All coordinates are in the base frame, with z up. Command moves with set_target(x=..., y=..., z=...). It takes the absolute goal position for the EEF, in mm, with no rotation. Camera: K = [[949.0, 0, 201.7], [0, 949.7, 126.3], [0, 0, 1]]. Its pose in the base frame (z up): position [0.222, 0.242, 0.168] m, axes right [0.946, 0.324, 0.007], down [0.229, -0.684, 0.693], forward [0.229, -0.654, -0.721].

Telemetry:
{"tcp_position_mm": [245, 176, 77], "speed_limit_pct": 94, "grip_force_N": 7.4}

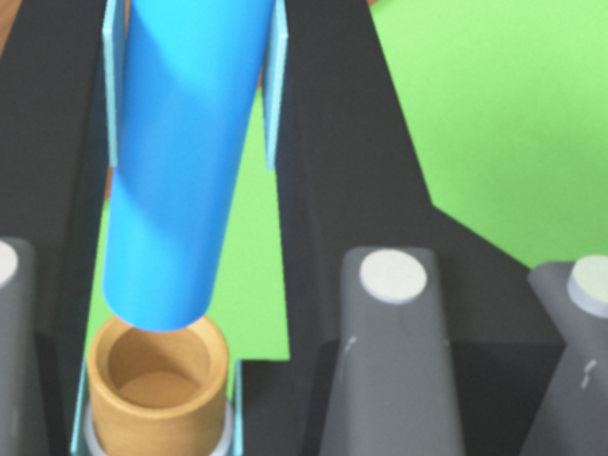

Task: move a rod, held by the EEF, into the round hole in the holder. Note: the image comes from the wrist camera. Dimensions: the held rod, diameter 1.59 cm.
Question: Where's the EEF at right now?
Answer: [245, 176, 77]
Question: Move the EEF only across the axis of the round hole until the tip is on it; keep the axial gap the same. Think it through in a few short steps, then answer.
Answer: Now at [245, 176, 77]
Move by [0, 0, -3]
x: 245 + 0 = 245
y: 176 + 0 = 176
z: 77 - 3 = 74
Final answer: set_target(x=245, y=176, z=74)
